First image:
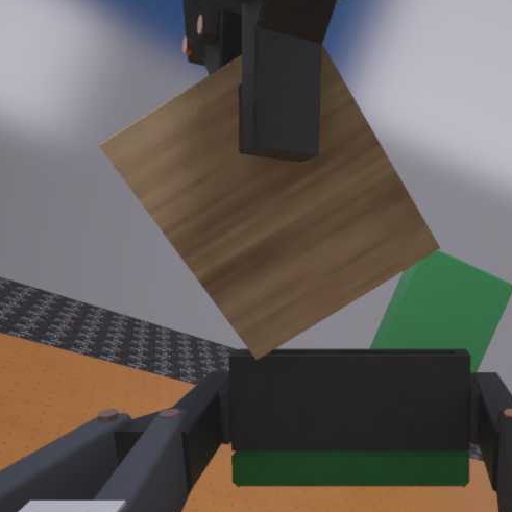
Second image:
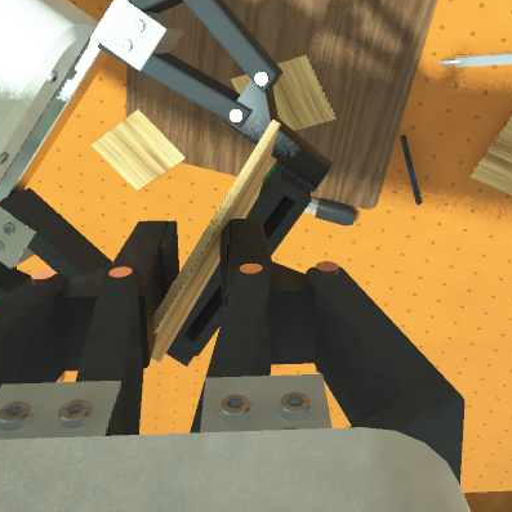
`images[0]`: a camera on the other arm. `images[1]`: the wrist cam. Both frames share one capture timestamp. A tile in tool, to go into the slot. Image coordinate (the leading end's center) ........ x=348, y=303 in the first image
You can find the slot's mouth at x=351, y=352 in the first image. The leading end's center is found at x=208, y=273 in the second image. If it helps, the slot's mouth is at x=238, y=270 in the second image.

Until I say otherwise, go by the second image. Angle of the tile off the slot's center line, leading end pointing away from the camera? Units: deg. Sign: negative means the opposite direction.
33
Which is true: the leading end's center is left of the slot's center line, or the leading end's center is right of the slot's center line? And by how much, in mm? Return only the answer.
9.1 mm left
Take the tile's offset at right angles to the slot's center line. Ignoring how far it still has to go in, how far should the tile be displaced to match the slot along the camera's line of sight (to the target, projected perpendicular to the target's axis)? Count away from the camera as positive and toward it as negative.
+3.6 mm
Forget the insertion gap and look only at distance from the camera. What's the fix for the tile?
Move it away from the camera.
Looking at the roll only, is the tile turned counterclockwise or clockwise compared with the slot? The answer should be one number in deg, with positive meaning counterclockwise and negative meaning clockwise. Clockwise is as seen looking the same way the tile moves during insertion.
4
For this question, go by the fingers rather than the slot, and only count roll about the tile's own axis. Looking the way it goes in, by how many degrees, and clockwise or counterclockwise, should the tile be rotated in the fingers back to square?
It should be rotated 31° counterclockwise back to square.
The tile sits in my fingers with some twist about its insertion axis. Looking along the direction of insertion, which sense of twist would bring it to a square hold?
Counterclockwise
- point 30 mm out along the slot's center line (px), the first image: x=350, y=250
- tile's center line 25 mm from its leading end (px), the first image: x=297, y=226
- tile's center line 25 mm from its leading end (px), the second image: x=209, y=259
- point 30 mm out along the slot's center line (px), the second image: x=230, y=312
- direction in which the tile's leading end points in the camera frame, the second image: [-0.10, 0.36, 0.93]
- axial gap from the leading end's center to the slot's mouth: 15.5 mm
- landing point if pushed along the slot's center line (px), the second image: x=214, y=254
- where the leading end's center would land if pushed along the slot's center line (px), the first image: x=348, y=359
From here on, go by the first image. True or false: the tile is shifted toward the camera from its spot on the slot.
True
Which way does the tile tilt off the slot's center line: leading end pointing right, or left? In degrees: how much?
31° right
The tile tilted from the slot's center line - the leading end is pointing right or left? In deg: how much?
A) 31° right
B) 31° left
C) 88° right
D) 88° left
A
